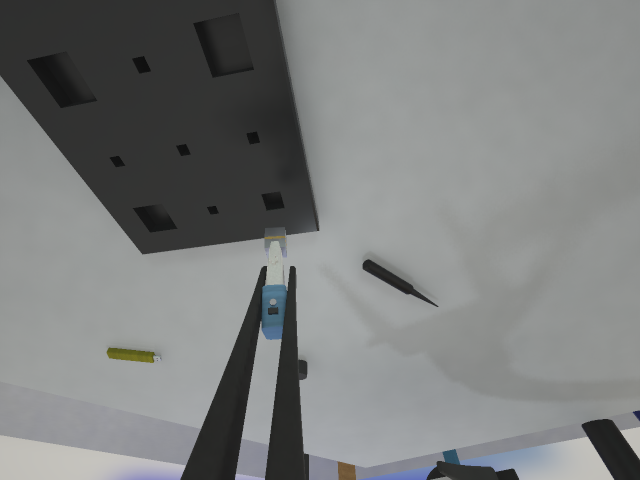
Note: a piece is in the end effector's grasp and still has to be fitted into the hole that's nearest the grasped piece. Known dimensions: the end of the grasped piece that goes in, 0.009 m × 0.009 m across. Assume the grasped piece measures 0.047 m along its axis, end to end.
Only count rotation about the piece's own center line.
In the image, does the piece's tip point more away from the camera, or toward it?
away
